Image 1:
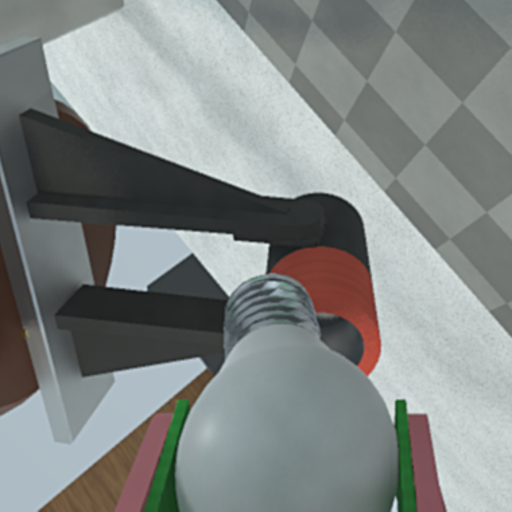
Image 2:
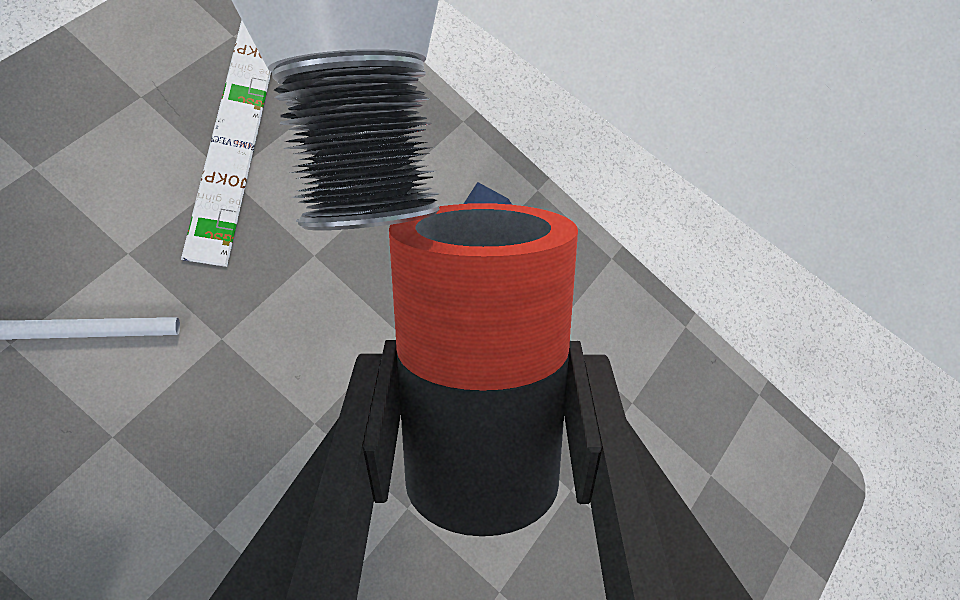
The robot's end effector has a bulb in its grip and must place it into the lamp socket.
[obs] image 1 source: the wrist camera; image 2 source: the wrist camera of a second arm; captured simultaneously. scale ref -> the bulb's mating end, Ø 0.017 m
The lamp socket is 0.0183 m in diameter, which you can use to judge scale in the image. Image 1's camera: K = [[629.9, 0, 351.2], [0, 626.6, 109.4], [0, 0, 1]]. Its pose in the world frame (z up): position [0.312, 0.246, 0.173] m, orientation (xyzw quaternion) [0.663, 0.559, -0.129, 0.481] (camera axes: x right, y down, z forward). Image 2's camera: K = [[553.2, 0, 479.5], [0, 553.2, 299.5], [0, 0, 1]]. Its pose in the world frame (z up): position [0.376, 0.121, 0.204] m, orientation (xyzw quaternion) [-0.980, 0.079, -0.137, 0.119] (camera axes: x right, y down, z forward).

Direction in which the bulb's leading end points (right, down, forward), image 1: [-0.20, -0.27, 0.94]
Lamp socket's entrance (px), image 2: (483, 225)
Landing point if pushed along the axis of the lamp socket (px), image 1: (269, 299)

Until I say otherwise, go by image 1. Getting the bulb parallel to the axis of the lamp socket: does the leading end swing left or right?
Right
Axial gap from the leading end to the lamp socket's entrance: 3.3 mm
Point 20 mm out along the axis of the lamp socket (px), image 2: (484, 65)
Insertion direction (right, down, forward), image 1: [-0.06, -0.37, 0.93]

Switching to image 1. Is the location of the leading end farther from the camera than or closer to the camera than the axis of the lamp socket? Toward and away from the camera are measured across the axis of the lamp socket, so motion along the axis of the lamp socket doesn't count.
Closer
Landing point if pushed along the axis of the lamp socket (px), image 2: (373, 246)
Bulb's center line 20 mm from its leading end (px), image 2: (344, 35)

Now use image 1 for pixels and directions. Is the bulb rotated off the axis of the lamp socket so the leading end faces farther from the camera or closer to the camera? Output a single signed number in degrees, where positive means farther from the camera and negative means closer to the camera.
6
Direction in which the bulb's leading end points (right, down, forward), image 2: [0.09, 0.96, 0.26]
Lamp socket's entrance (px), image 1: (319, 349)
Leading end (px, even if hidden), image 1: (268, 310)
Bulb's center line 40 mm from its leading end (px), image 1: (292, 483)
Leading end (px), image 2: (370, 219)
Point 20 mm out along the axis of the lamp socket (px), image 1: (321, 431)
